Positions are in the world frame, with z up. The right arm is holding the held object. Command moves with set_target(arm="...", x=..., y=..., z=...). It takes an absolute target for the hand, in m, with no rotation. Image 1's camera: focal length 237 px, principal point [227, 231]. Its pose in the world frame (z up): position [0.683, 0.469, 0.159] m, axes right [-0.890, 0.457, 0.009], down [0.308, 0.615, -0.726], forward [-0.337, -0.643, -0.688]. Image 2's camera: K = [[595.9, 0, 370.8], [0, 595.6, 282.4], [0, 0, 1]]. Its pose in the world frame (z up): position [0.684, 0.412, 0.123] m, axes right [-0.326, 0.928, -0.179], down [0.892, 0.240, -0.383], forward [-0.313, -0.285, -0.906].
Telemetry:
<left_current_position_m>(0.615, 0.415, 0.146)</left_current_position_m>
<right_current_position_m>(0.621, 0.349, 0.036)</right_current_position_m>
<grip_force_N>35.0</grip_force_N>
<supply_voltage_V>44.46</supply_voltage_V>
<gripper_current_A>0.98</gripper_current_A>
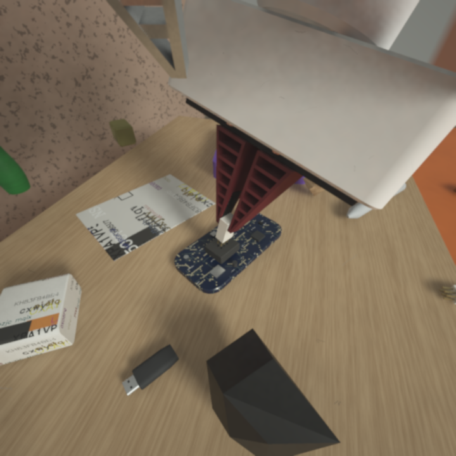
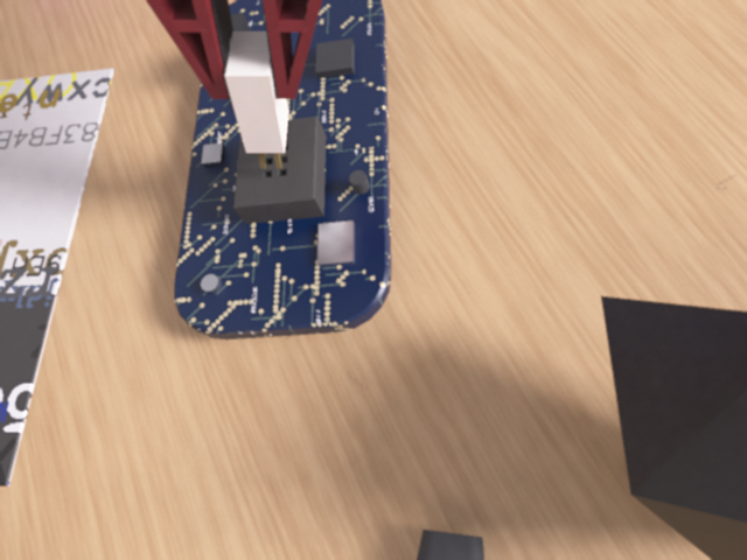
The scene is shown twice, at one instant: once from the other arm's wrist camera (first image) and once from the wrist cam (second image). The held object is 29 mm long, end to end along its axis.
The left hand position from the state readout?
(0.615, 0.415, 0.146)
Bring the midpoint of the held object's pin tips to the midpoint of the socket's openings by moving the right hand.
set_target(arm="right", x=0.621, y=0.349, z=0.034)
